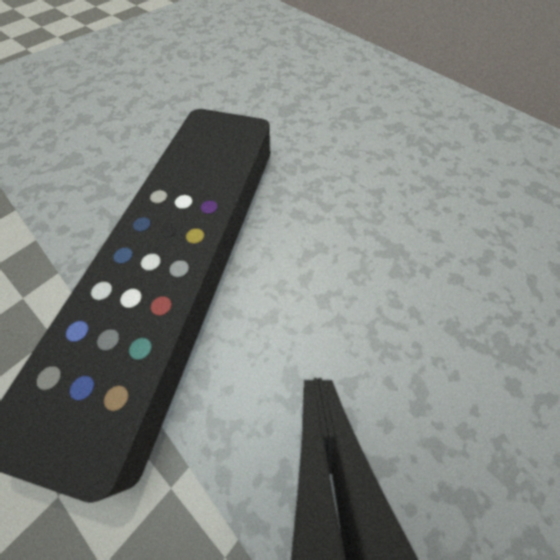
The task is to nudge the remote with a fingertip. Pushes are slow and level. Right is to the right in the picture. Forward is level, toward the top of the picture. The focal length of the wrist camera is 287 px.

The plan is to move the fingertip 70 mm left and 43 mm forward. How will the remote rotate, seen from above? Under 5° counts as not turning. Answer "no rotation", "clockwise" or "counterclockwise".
clockwise
